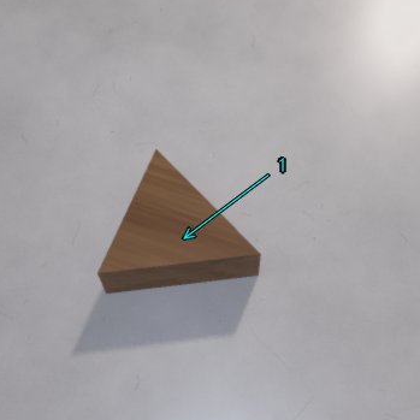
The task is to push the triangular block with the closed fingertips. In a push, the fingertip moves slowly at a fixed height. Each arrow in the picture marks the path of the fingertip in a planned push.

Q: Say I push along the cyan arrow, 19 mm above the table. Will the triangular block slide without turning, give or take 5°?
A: No

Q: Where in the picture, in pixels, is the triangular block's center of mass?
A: [173, 235]

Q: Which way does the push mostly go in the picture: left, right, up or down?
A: left

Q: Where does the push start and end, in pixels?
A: From [268, 175] to [184, 238]
